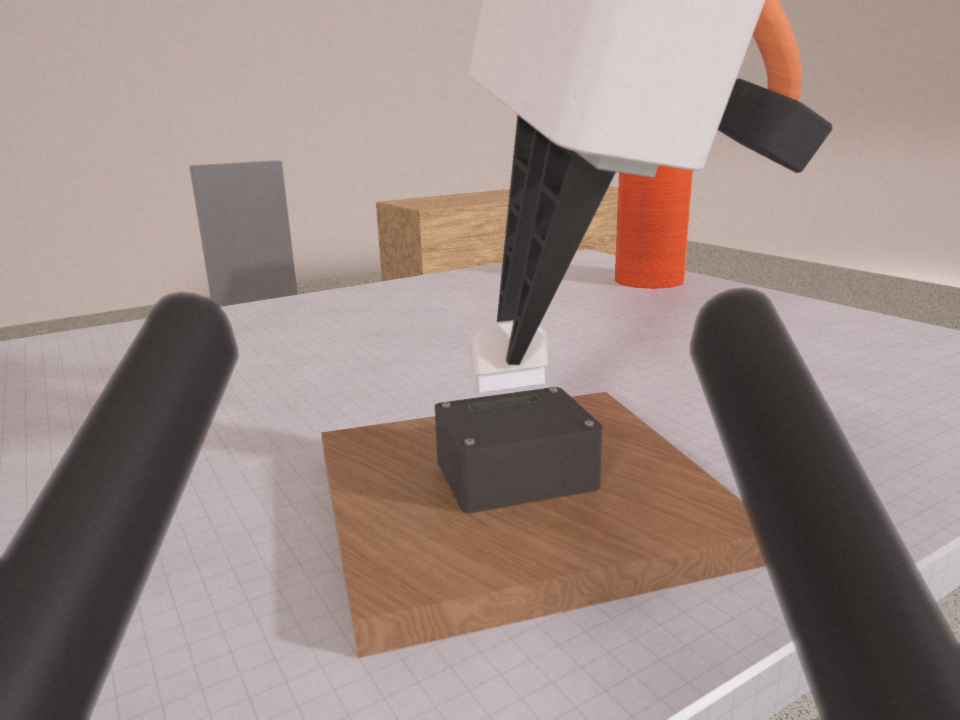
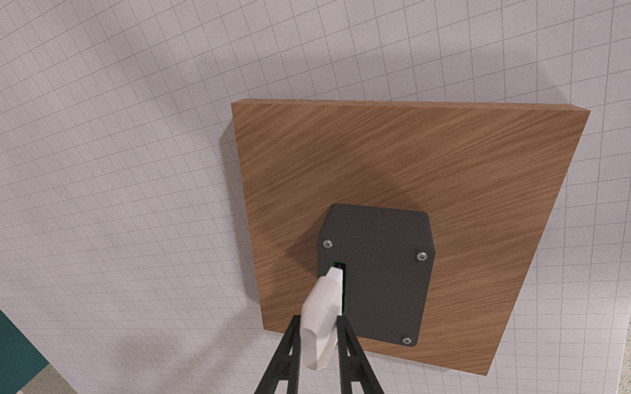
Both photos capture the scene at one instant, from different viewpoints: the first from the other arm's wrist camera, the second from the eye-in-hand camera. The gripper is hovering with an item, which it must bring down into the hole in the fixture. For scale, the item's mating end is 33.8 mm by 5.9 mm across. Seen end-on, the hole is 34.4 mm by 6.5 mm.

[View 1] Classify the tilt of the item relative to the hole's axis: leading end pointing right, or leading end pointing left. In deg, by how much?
right, 3°

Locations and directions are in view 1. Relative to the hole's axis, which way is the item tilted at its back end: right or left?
left

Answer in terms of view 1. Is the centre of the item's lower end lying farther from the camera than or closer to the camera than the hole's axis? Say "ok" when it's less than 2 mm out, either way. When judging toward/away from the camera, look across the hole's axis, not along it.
ok

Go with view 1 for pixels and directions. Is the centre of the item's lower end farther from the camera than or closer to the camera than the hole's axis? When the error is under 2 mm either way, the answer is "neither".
neither

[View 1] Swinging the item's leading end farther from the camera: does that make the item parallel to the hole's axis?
yes

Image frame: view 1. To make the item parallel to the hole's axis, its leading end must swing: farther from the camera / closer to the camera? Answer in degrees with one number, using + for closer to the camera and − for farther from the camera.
-9
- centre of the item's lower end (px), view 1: x=511, y=387
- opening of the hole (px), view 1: x=504, y=402
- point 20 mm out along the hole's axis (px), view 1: x=503, y=364
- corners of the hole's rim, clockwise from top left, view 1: x=468, y=405, x=535, y=395, x=539, y=400, x=472, y=410
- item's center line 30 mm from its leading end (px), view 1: x=506, y=326
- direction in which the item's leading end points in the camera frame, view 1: [0.08, 0.98, 0.18]
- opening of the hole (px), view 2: x=338, y=288
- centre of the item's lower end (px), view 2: x=336, y=294
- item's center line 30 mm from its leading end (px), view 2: x=310, y=345
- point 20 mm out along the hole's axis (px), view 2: x=331, y=319
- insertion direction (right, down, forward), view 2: [0.24, -0.44, 0.86]
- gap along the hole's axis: 7.9 mm
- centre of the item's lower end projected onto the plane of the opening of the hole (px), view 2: x=339, y=283
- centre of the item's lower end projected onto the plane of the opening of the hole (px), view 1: x=511, y=402

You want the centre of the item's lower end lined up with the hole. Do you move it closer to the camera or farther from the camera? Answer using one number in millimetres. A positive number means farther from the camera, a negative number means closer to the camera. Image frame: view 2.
3.5
